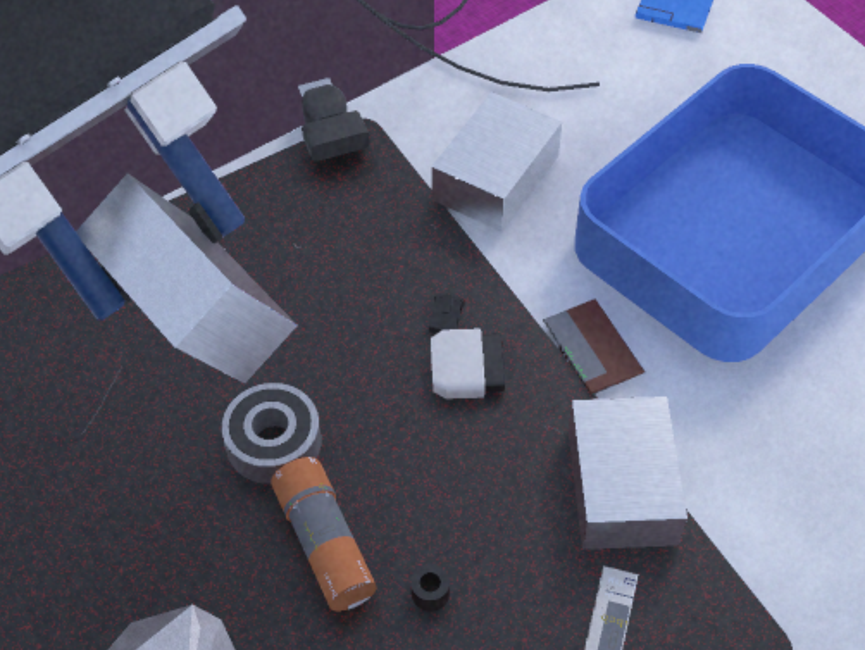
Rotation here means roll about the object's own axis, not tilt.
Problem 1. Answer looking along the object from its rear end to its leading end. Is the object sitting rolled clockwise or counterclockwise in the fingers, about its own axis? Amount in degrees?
Clockwise, 22°
